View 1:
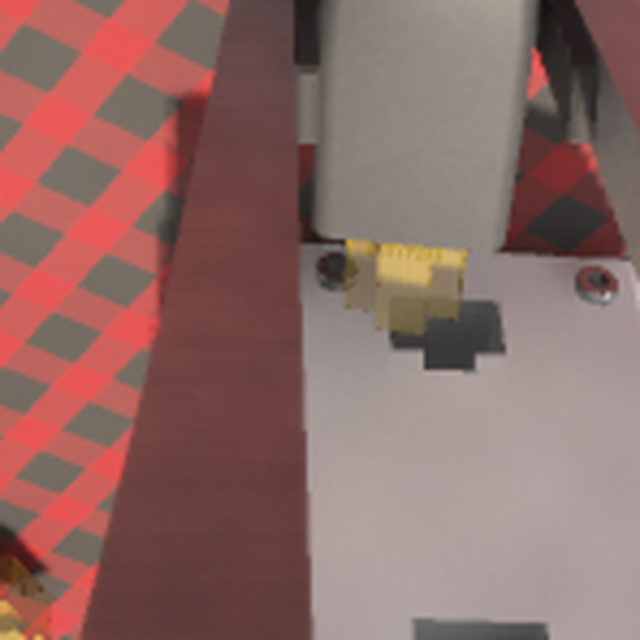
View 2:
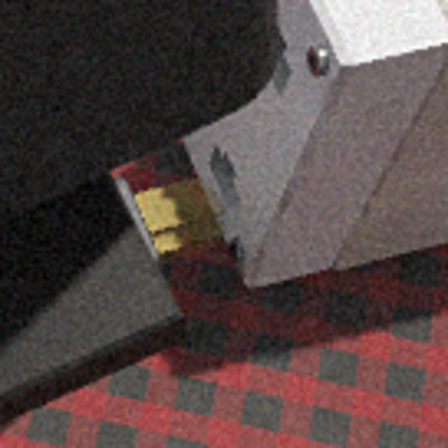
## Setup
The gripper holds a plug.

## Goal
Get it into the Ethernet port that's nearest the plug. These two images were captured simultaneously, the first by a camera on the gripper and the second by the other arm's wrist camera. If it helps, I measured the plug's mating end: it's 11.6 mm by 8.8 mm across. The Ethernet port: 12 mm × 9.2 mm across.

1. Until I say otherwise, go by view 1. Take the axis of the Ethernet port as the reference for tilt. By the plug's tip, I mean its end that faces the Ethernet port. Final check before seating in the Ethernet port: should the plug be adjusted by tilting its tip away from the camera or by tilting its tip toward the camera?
It should be adjusted by tilting its tip 5.5° toward the camera.

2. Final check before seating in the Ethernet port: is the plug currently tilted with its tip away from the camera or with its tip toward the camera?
It is tilted with its tip 5.5° away from the camera.

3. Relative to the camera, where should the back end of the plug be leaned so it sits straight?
Away from the camera

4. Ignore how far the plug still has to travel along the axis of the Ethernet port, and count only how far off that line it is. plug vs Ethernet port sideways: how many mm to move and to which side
5.1 mm, right

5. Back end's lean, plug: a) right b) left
b

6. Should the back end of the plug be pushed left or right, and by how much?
Right, 3.5°

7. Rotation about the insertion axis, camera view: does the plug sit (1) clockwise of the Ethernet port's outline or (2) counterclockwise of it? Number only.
1

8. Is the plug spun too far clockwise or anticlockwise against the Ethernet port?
clockwise
